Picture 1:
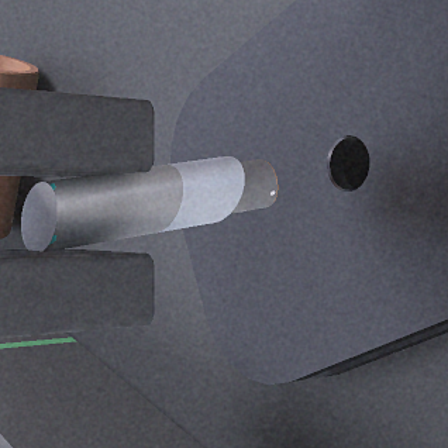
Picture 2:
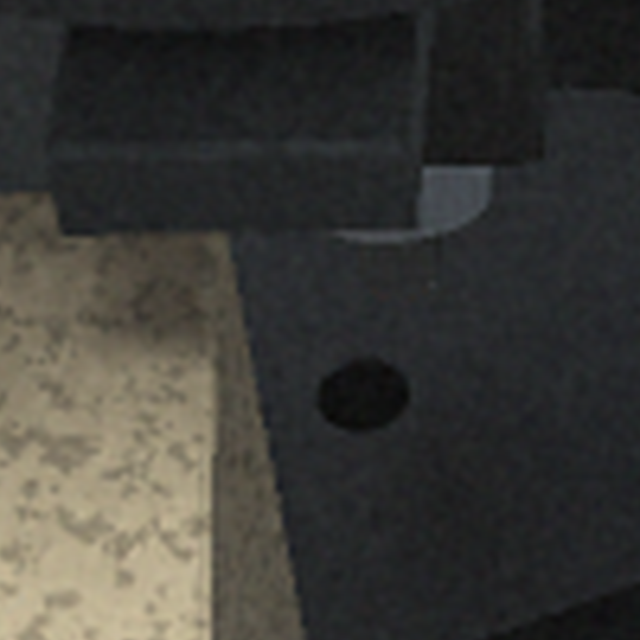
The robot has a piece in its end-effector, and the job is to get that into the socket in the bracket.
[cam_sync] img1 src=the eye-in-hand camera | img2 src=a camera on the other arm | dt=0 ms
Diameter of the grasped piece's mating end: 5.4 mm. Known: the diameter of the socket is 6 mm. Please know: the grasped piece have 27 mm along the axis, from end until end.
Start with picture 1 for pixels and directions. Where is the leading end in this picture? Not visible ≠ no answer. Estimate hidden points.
[264, 183]
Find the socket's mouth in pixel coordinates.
[347, 163]
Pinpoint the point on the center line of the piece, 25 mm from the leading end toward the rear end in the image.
[54, 216]
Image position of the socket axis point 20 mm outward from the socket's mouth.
[213, 157]
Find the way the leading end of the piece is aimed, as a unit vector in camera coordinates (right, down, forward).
[0.88, -0.14, 0.45]
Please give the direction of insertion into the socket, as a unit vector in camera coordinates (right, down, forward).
[0.81, 0.00, 0.59]
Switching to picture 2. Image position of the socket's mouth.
[363, 393]
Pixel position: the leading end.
[397, 273]
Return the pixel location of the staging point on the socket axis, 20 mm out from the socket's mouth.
[333, 206]
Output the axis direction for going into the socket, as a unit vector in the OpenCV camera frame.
[0.03, 0.66, 0.75]
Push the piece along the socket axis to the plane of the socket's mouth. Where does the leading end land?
[411, 365]
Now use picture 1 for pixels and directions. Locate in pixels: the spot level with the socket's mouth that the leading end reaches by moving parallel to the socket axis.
[327, 184]
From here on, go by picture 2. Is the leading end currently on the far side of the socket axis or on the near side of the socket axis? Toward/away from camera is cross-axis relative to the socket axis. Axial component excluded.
Far side
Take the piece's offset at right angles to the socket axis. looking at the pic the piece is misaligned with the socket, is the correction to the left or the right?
to the left
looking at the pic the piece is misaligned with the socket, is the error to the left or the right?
to the right
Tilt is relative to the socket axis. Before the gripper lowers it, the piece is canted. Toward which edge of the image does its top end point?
Right
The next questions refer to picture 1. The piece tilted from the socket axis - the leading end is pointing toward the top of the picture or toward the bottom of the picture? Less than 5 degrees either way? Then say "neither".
Up
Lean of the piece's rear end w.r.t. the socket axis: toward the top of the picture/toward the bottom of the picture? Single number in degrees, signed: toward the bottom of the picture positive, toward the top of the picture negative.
8.8
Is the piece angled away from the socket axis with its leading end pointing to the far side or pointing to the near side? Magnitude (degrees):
Near side, 8.6 degrees
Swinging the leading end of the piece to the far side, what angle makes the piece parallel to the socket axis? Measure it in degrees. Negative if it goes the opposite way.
8.6
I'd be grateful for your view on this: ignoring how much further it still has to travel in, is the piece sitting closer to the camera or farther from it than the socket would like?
farther
